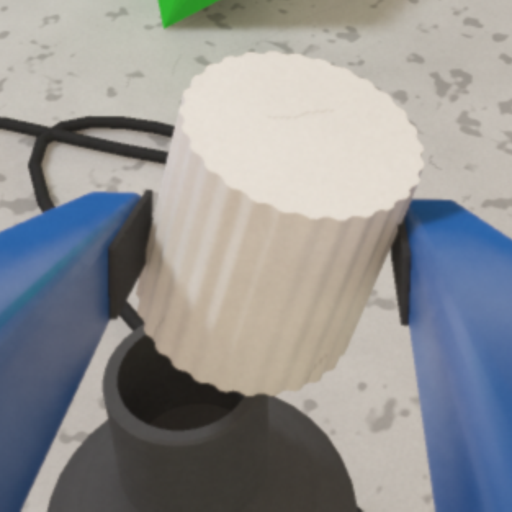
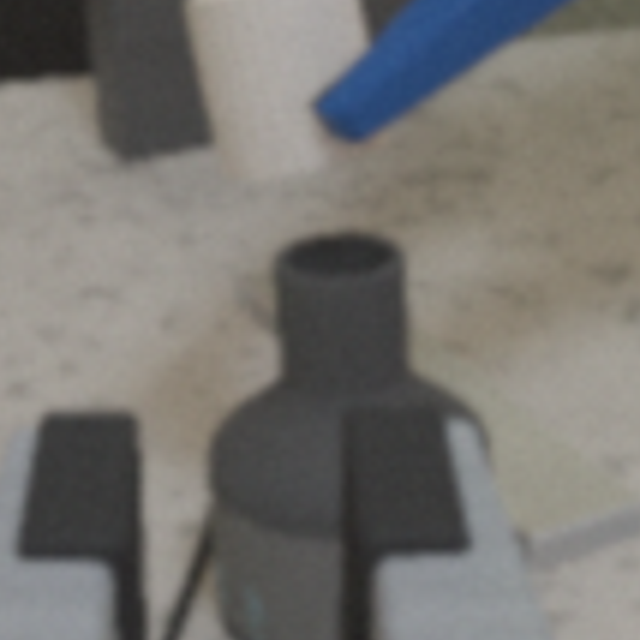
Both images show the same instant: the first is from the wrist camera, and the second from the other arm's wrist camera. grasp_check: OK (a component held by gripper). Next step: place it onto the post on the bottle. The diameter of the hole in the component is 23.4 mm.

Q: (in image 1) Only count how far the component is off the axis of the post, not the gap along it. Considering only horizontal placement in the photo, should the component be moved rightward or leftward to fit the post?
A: It should be moved leftward.
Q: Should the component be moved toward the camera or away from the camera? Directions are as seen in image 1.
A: away from the camera
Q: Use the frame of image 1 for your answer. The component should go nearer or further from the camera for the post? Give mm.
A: Further, 1.6 mm.
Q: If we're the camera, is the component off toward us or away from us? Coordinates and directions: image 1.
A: toward us
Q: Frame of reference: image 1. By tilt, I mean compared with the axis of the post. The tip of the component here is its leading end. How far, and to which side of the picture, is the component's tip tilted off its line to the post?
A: 15° to the left
